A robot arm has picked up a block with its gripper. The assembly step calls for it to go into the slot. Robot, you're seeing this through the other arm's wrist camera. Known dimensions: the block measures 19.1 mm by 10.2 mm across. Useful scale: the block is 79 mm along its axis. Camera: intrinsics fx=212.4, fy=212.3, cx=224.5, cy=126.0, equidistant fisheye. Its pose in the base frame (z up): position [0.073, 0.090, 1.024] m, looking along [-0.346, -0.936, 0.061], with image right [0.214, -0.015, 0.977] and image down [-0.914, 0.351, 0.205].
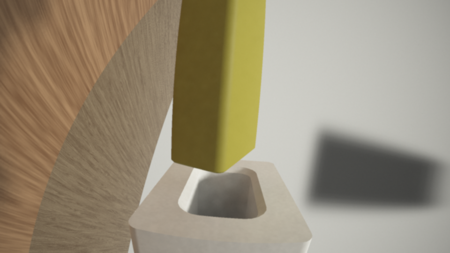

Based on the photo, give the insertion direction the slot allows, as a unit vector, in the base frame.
[-0.97, 0.19, 0.14]

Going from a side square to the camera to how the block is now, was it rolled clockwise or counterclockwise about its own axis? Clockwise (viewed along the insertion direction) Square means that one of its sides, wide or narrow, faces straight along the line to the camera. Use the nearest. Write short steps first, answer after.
Across its tip, its midline runs from (196, 149) to (243, 159)
Square to the camera, that would run from (192, 152) to (244, 156)
So it's rolled about 24° clockwise
So: clockwise

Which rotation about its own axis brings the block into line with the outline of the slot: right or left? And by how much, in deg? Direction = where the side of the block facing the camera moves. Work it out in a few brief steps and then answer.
Across its tip, its midline runs from (196, 149) to (243, 159)
Matched to the slot, that would run from (192, 152) to (244, 156)
So it's rolled about 22° left
So: 22° right

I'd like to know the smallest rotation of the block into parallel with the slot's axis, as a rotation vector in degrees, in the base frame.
[0, 0, 0]

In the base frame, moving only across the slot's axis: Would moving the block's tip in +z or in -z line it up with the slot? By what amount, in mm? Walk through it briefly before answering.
Move right ≈ 1.6 mm, along [0.14, 0.01, 0.99]
Move away from the camera ≈ 1.4 mm, along [-0.19, -0.98, 0.04]
z: 1.6 × 0.99 + 1.4 × 0.04 = 1.6 mm
So: 1.6 mm +z

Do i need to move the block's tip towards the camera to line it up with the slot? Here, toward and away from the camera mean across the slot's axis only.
no

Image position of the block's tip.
(218, 154)

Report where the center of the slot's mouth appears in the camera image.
(223, 185)

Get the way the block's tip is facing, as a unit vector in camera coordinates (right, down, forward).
[-0.07, 0.98, 0.16]

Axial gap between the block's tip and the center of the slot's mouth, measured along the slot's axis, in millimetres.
7.3 mm

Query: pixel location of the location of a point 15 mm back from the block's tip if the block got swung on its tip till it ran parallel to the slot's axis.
(224, 76)

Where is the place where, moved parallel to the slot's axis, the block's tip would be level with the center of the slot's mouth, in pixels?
(216, 187)
